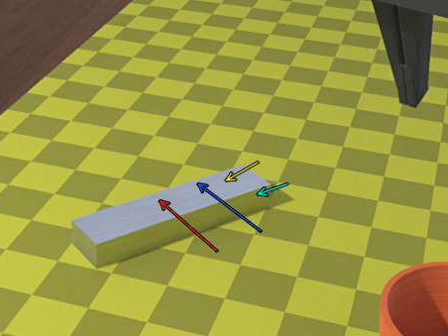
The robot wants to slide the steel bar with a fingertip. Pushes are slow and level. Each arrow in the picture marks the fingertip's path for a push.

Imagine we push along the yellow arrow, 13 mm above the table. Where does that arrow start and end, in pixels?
From (257, 162) to (226, 180)

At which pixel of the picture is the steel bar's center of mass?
(174, 213)

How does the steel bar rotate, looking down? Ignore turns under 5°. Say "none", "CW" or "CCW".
none
